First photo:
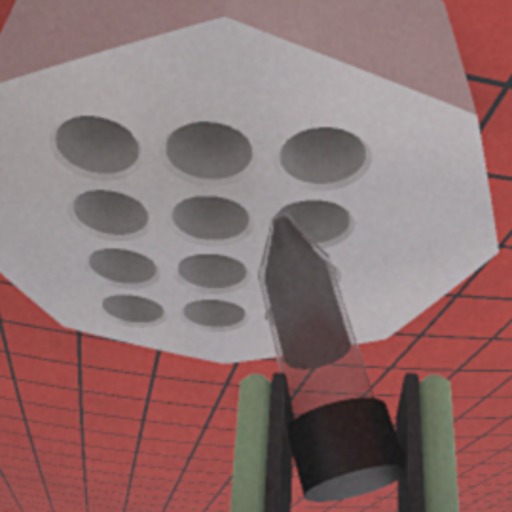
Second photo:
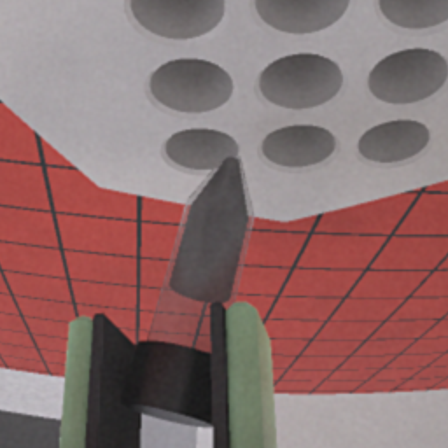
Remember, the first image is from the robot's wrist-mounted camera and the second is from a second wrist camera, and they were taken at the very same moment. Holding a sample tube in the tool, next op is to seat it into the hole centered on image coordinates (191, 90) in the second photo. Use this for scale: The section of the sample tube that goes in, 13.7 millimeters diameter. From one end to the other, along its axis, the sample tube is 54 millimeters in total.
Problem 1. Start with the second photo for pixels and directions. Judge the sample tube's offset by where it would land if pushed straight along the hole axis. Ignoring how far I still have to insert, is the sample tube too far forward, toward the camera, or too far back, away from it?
It's too far back.

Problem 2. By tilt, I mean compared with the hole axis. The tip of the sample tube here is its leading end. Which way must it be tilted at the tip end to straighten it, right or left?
left

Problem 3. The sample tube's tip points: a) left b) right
b

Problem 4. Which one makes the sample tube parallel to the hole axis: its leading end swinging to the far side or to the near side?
far side

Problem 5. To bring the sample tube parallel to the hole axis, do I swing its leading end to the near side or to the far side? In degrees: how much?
far side, 4°
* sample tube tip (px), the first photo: (280, 218)
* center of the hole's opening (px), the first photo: (311, 226)
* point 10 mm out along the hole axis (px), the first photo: (313, 265)
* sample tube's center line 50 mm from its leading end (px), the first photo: (350, 463)
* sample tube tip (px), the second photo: (232, 157)
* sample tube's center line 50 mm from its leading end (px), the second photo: (171, 396)
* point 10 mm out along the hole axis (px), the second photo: (188, 131)
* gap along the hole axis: 0.74 cm
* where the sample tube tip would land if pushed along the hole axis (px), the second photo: (233, 128)
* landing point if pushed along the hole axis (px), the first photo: (280, 188)

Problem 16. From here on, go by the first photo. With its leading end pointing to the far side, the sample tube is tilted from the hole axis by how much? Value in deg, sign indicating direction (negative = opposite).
2

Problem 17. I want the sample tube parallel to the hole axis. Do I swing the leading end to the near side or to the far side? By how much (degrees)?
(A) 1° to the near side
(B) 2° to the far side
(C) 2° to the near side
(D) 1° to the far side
C
